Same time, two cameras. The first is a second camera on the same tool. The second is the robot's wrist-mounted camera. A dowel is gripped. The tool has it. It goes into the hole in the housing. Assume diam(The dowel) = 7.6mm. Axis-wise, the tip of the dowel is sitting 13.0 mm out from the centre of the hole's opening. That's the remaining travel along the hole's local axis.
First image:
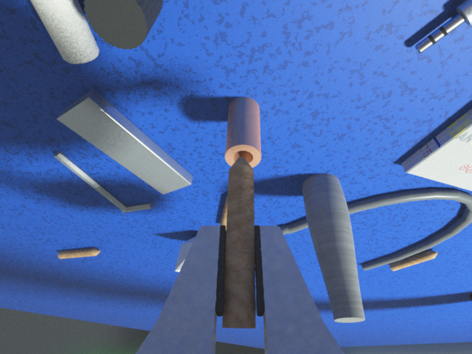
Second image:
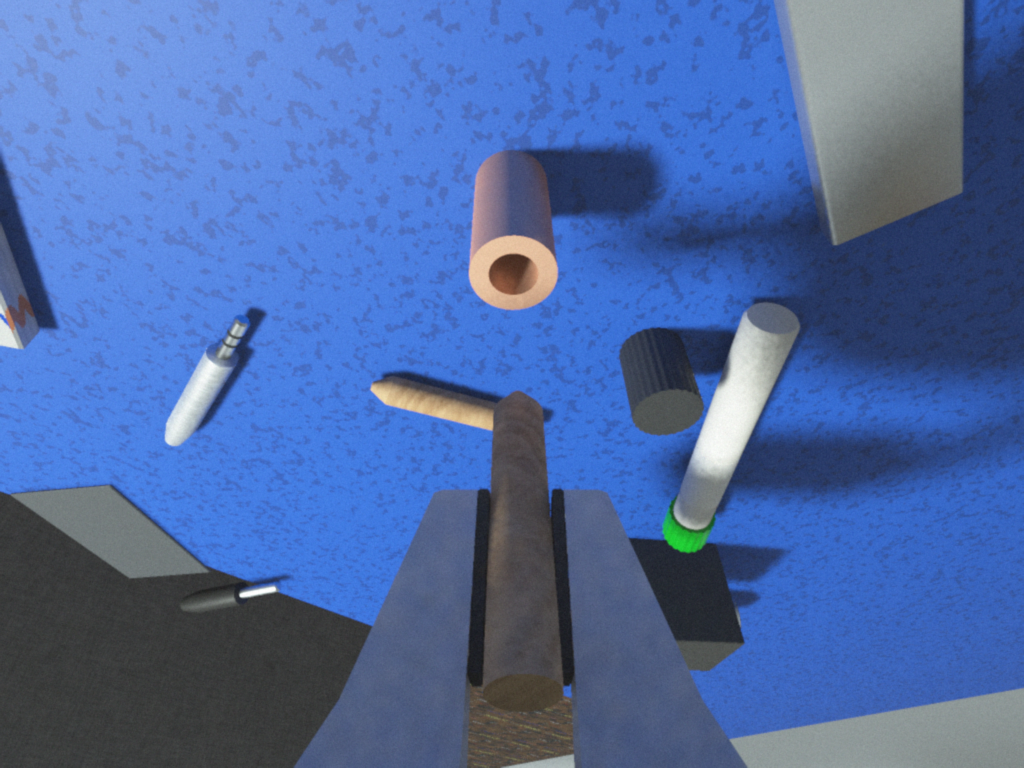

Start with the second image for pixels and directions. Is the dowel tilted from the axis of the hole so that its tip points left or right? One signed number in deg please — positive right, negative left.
0
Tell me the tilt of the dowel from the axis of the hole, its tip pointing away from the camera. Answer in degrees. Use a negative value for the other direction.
+9
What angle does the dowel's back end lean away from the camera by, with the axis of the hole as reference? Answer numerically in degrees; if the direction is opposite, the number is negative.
-9
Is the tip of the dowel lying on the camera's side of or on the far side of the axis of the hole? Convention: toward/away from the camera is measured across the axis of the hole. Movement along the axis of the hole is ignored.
far side
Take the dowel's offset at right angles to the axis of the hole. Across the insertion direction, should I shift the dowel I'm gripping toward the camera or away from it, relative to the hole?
I should shift it toward the camera.
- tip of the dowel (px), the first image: (241,158)
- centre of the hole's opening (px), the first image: (242,157)
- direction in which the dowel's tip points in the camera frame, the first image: [0.02, -0.88, 0.48]
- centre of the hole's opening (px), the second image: (513,274)
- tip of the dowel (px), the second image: (517,395)
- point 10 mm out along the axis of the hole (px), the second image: (514,315)
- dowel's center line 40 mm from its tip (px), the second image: (522,640)
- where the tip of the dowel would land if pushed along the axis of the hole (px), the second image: (516,340)
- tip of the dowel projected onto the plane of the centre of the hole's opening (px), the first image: (242,130)
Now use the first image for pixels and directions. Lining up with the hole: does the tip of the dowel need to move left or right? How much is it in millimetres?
right, 0.5 mm
